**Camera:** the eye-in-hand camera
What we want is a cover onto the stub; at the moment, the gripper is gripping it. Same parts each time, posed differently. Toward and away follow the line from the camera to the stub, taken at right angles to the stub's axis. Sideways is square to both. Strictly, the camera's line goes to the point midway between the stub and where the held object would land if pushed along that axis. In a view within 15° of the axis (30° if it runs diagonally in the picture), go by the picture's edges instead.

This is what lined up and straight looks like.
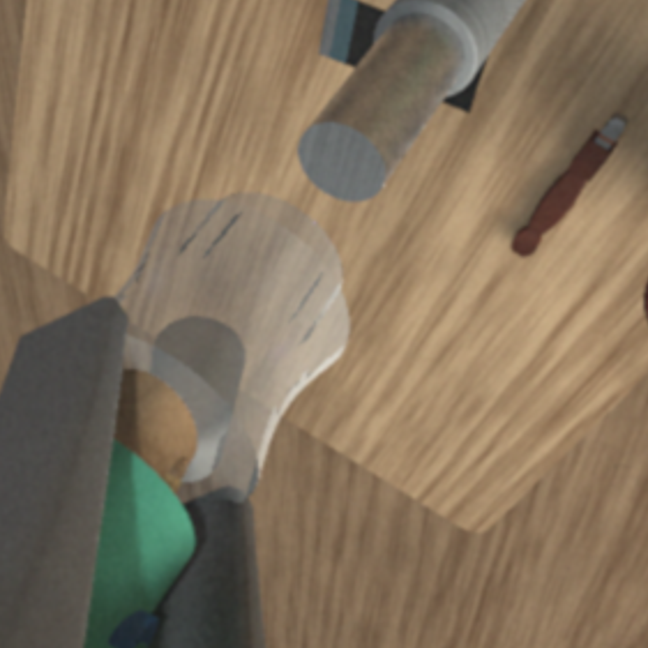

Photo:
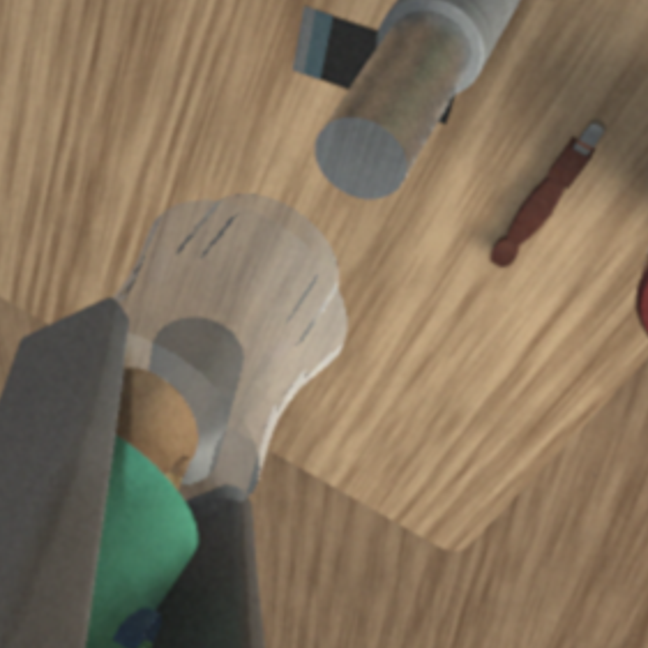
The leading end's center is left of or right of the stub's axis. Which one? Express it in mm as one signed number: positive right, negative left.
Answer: -4

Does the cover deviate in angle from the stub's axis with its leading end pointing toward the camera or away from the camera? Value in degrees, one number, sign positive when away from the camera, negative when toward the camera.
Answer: -2

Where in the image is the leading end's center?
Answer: x=269, y=254

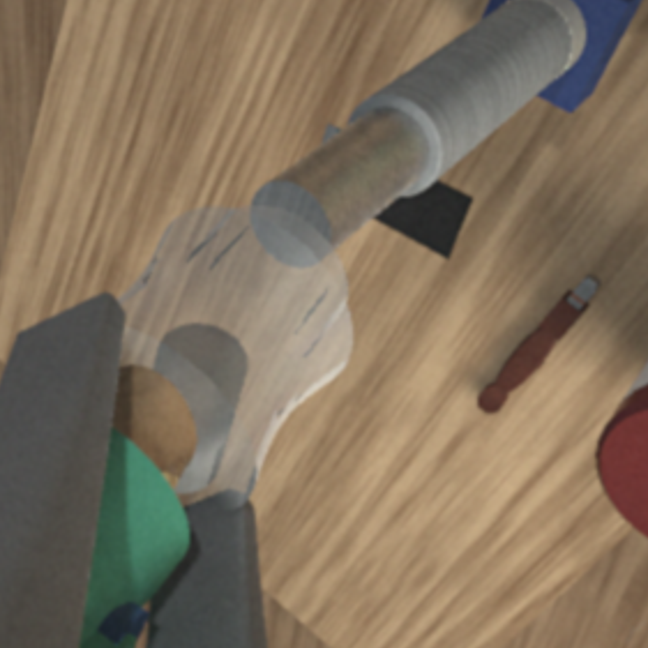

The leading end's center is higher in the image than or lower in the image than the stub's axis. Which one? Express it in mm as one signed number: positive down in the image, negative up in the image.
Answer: 5

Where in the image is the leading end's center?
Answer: x=280, y=267

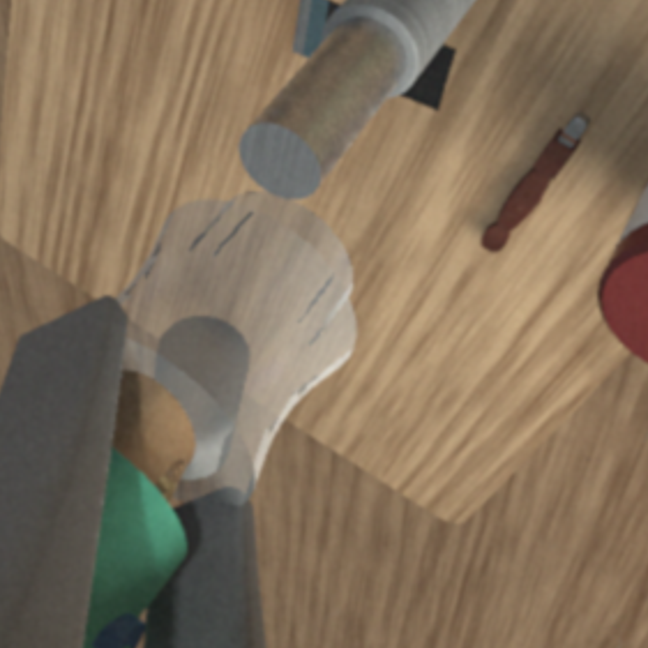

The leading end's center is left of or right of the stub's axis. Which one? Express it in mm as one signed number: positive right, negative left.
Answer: 11

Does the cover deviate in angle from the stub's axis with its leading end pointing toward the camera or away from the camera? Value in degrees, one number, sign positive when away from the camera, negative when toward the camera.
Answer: -2

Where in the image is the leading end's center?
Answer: x=285, y=252

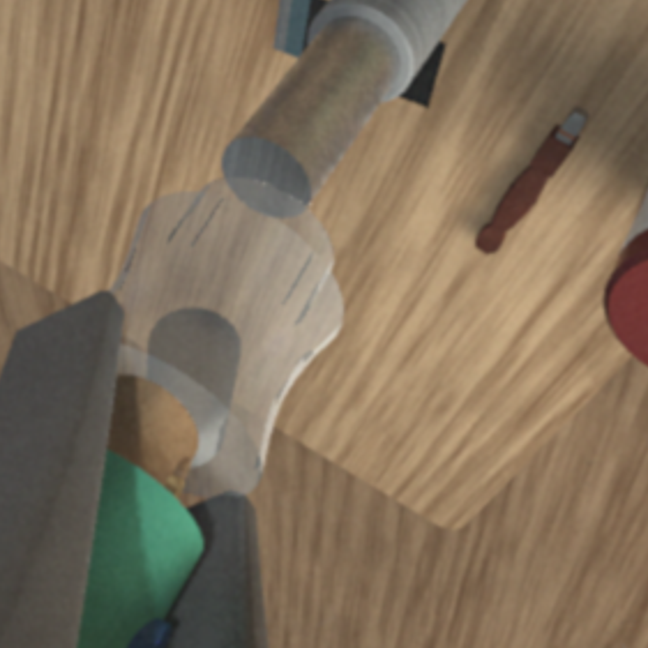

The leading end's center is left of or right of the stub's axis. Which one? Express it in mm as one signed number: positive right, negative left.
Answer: 5

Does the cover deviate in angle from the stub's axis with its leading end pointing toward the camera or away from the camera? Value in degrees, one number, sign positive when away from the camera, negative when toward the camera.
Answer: -3

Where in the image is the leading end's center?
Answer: x=262, y=234
